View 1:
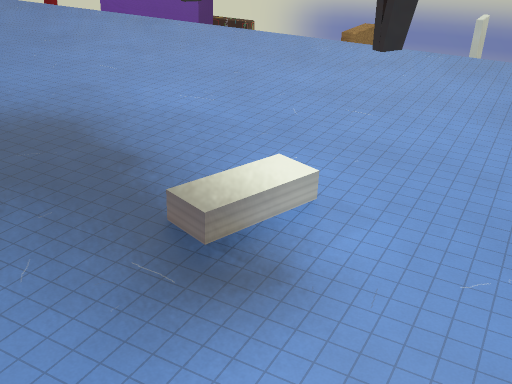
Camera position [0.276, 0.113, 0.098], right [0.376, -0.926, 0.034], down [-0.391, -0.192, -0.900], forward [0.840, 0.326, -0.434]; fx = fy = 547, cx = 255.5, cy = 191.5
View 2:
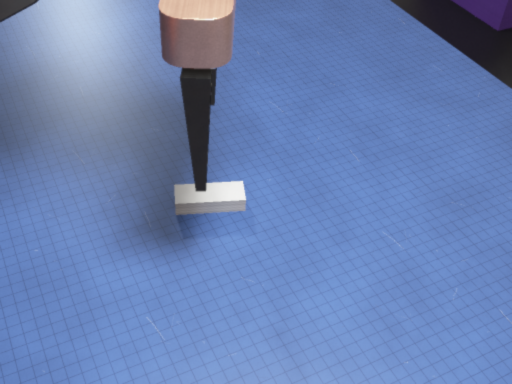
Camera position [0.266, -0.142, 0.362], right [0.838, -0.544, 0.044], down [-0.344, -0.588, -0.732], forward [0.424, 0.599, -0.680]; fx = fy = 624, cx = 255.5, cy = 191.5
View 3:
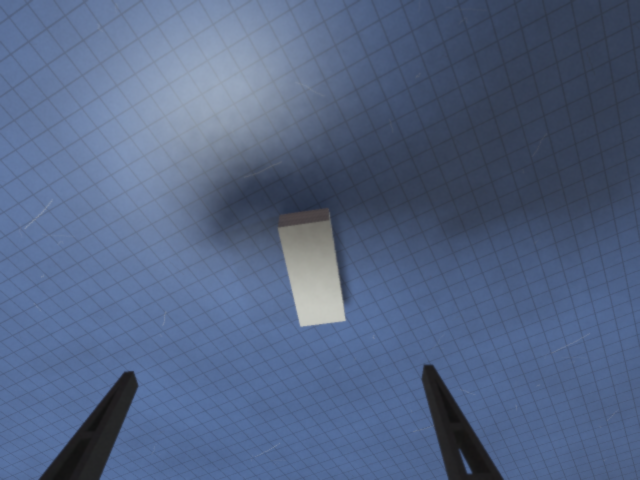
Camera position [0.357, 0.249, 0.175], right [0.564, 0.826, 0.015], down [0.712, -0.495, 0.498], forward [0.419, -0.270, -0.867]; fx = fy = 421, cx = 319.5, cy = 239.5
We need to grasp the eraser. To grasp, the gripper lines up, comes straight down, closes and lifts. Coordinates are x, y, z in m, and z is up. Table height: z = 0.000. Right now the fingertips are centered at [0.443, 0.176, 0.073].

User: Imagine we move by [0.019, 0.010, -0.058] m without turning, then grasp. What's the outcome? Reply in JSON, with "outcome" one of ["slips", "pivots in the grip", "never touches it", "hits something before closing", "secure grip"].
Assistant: {"outcome": "never touches it"}

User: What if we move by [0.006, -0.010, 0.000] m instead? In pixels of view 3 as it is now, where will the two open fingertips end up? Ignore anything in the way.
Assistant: [128, 400] and [404, 394]

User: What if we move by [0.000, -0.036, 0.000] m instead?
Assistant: [66, 418] and [335, 412]
